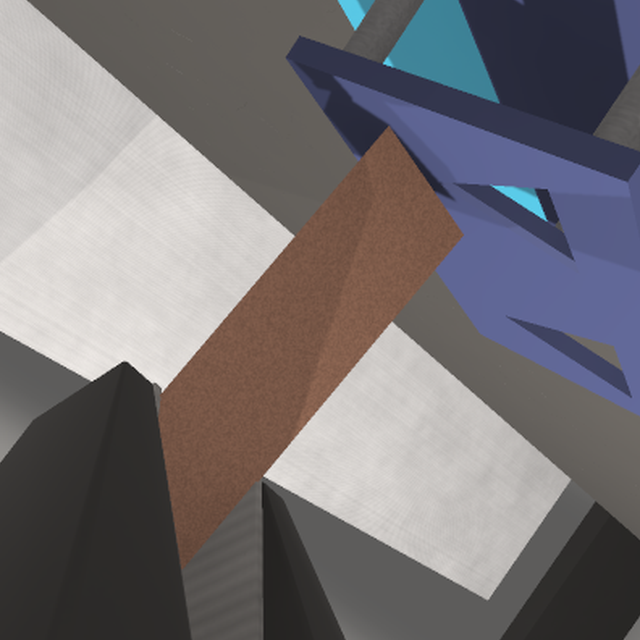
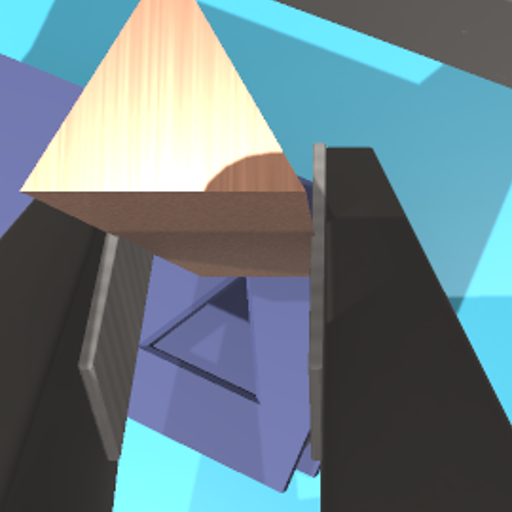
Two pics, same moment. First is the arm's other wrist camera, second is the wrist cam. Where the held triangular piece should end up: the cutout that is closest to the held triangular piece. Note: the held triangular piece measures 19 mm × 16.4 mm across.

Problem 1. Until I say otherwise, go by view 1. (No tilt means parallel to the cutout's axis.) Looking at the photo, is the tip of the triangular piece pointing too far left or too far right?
It's pointing too far right.

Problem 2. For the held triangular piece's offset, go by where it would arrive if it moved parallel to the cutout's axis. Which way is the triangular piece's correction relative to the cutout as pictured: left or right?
Right

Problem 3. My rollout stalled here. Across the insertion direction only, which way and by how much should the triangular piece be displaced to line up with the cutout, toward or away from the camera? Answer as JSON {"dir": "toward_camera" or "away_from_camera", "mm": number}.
{"dir": "toward_camera", "mm": 7}

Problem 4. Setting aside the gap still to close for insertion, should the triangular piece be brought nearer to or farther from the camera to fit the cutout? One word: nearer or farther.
nearer

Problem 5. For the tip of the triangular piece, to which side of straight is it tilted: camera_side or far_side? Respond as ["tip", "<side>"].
["tip", "far_side"]

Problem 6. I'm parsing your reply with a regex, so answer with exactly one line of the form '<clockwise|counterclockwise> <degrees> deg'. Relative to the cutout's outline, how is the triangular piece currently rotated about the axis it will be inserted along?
counterclockwise 24 deg

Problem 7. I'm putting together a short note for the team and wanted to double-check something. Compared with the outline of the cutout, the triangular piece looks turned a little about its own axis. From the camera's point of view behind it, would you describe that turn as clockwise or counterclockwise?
Counterclockwise

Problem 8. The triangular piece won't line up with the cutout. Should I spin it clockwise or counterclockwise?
Spin it 24° clockwise.
